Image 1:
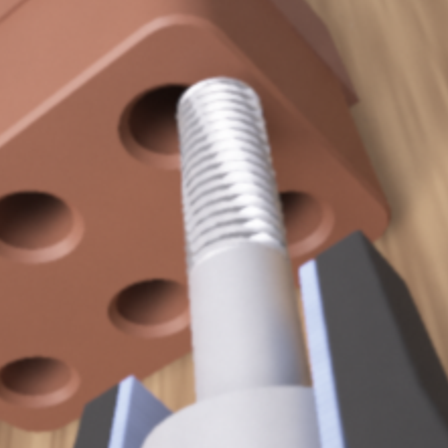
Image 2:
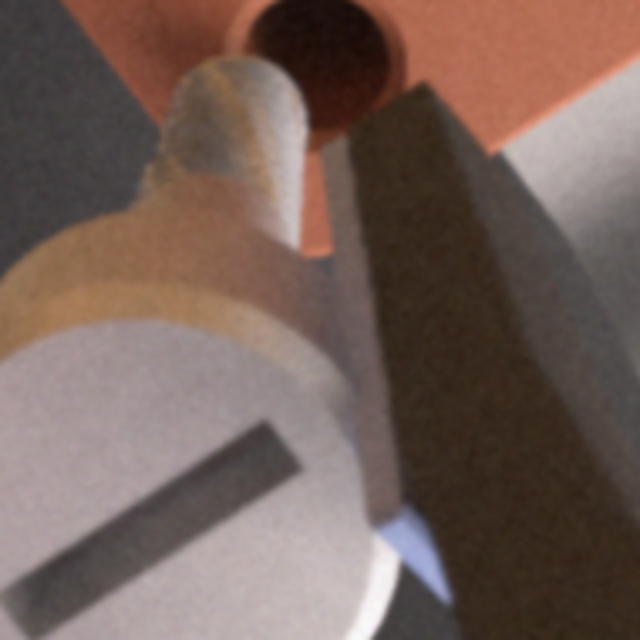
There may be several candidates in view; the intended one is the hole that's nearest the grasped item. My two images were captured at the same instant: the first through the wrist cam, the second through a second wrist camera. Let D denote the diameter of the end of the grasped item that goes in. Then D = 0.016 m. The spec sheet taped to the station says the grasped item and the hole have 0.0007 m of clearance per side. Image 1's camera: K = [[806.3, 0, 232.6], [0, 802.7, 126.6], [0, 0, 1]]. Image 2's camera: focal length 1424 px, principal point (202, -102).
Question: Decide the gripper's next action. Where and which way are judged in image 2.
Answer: Tilt the grasped item's rear end 2 degrees left and 3 degrees away from the camera, pivoting on its leading end. Shift the grasped item 7 mm right and 8 mm towards the camera. Then guide it straight in.
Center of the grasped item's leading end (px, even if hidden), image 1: (219, 109)
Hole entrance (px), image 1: (173, 127)
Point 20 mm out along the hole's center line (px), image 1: (183, 198)
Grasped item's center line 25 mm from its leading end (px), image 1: (231, 206)
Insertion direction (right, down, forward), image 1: [-0.14, -0.62, 0.77]
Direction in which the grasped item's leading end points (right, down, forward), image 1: [-0.09, -0.66, 0.75]
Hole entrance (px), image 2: (314, 65)
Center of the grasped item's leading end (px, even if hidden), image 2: (237, 118)
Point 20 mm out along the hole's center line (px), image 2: (301, 127)
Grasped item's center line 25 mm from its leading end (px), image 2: (220, 197)
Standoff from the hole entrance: 3 mm
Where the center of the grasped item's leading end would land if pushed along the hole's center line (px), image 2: (240, 109)
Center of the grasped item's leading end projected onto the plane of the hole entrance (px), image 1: (217, 99)
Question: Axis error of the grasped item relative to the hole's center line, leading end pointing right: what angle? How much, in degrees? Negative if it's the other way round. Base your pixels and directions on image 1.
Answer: 3
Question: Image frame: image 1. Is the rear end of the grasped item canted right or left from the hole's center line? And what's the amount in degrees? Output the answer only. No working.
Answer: 3 degrees left
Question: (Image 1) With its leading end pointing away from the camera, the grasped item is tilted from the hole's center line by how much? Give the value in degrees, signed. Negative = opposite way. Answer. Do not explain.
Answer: -2
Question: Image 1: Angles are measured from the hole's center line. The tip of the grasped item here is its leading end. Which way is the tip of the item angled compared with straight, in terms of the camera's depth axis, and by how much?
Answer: Toward the camera, 2°
